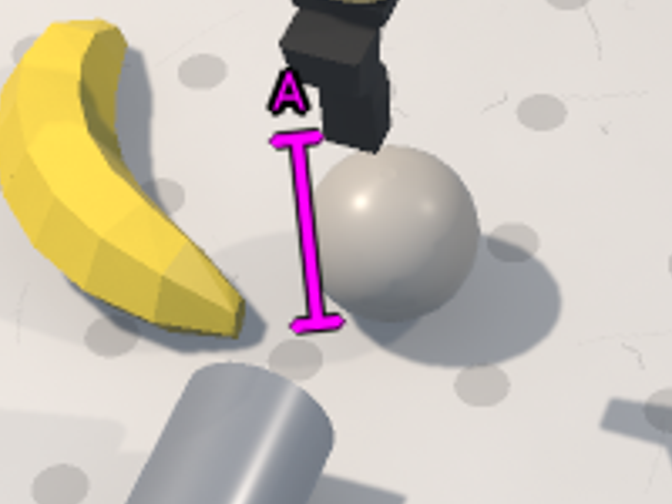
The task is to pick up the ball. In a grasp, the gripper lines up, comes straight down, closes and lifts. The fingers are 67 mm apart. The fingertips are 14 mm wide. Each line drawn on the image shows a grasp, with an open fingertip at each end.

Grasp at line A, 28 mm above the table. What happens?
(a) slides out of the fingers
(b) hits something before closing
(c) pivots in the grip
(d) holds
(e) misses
a
